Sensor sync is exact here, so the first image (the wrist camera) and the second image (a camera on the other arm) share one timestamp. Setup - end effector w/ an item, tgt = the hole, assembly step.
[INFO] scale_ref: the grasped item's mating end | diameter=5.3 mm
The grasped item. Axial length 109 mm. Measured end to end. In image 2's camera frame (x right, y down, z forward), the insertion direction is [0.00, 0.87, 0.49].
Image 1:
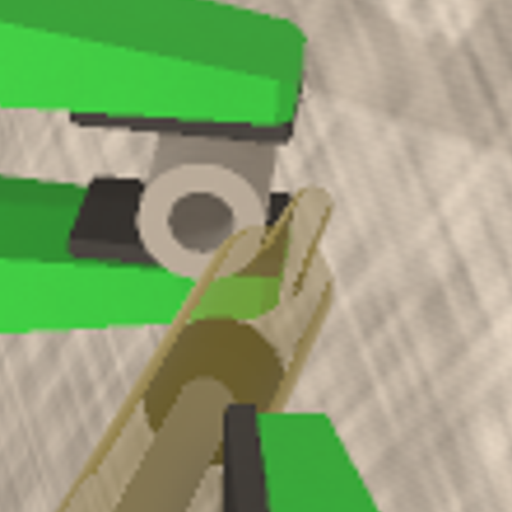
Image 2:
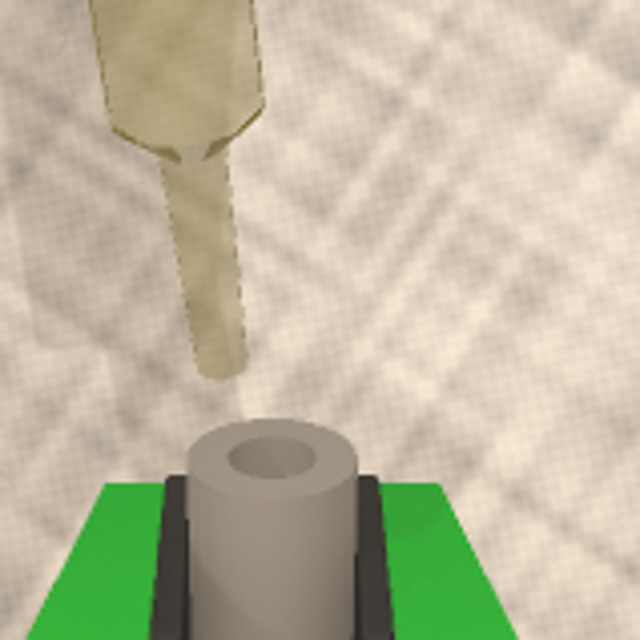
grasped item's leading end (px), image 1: [312, 206]
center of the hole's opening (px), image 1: [201, 222]
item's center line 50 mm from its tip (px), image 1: [207, 403]
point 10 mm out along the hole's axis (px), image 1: [192, 266]
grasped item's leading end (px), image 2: [222, 365]
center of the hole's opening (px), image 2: [272, 457]
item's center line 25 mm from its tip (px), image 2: [183, 86]
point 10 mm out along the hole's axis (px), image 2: [272, 341]
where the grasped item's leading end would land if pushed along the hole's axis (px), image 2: [222, 392]
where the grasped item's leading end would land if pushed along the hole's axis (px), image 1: [313, 195]

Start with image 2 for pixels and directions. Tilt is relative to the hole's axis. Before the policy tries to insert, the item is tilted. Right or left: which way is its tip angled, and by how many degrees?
Right, 6.0 degrees

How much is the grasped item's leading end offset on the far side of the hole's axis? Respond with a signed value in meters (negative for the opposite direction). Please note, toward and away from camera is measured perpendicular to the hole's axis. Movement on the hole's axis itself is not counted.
+0.0115

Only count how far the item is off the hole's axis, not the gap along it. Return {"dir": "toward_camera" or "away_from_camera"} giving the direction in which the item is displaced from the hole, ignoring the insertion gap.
{"dir": "away_from_camera"}

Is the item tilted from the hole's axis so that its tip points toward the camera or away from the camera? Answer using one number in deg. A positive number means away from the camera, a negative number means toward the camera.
+7.4

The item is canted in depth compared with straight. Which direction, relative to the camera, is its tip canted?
Away from the camera
